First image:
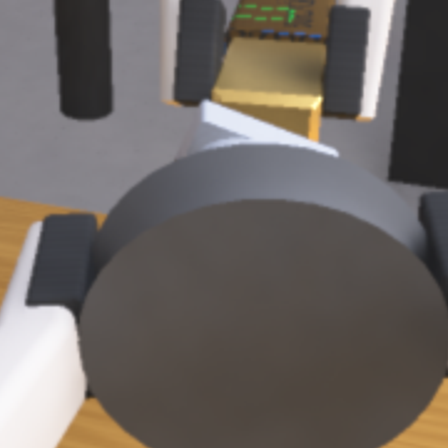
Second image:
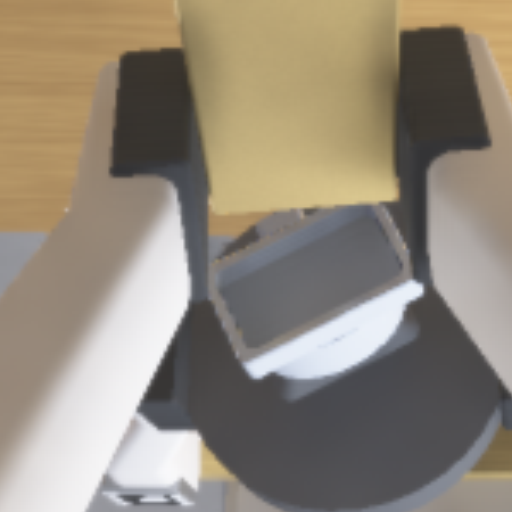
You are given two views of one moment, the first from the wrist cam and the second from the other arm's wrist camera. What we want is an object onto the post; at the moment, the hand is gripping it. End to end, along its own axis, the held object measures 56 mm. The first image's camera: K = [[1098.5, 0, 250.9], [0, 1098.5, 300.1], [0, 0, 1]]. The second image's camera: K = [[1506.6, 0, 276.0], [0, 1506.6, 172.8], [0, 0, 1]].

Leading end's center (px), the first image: x=254, y=159
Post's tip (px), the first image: x=264, y=121
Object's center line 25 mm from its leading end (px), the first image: x=259, y=234
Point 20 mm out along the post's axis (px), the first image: x=257, y=153
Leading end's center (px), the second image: x=307, y=273
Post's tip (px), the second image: x=301, y=178
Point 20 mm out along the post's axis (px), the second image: x=307, y=254
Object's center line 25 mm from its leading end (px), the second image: x=330, y=320
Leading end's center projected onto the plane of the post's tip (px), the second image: x=300, y=181
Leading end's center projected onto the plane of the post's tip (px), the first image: x=263, y=119
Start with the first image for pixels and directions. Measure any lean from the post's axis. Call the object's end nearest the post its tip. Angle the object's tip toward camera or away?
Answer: away
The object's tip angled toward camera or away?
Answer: toward
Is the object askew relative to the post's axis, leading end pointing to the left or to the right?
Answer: Left
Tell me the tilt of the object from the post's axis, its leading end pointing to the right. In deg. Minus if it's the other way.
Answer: -8
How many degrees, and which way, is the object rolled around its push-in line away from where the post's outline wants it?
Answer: 21° clockwise.
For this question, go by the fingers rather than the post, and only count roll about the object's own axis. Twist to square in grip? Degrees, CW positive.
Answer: -27°
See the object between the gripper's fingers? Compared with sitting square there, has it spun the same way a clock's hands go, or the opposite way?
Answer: It has spun the same way as a clock's hands, by 27°.
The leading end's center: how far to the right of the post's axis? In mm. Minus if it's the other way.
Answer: -0.3
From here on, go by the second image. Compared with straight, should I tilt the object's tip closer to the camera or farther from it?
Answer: Farther from the camera.
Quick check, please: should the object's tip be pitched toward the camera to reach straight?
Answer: No
